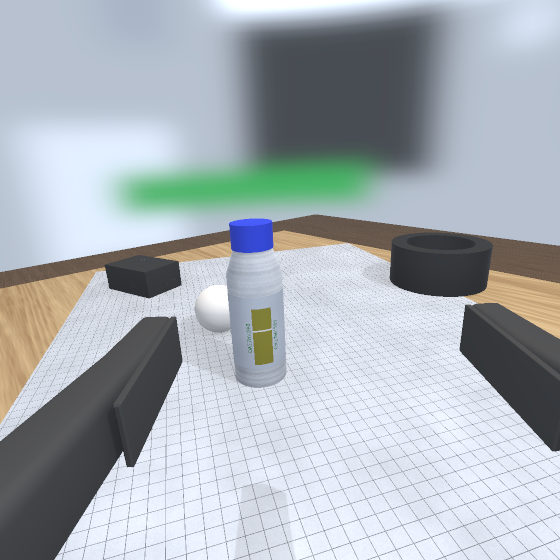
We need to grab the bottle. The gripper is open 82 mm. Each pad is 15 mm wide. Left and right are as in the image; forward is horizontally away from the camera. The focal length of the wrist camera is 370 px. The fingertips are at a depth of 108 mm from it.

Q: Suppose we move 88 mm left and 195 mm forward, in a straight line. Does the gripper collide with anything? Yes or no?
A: Yes

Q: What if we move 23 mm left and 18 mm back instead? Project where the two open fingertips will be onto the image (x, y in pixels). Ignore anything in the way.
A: (65, 378) and (399, 364)

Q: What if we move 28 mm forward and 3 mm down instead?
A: (200, 310) and (425, 301)

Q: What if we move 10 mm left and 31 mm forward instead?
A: (174, 300) and (395, 291)

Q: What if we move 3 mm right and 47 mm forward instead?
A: (216, 284) and (416, 276)

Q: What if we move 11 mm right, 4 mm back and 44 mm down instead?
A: (227, 465) and (484, 455)

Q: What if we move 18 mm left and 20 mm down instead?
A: (129, 398) and (394, 388)
